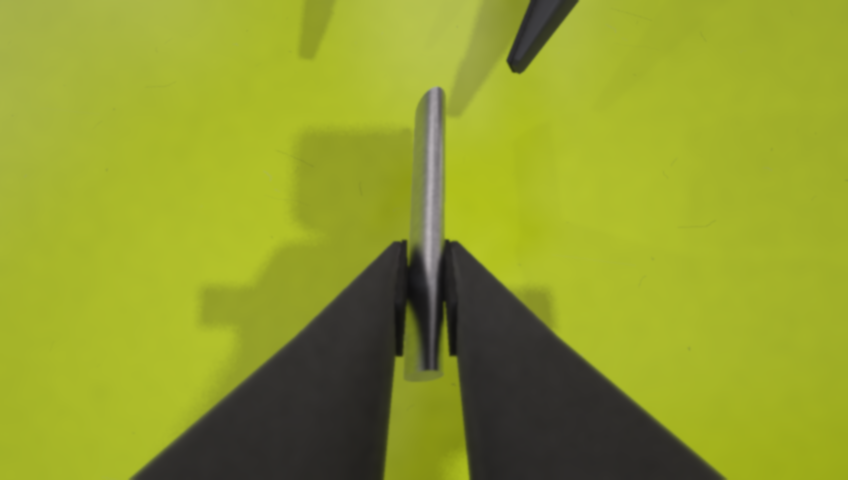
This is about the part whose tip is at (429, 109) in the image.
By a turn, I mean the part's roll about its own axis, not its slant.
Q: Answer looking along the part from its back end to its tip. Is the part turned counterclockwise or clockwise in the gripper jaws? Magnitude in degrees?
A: Clockwise, 15 degrees
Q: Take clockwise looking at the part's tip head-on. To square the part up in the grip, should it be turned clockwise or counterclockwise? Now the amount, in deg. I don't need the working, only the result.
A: Clockwise, 15 degrees
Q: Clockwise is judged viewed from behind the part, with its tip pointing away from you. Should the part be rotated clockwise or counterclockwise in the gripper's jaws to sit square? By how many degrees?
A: Counterclockwise, 15 degrees
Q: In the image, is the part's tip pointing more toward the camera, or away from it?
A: Away
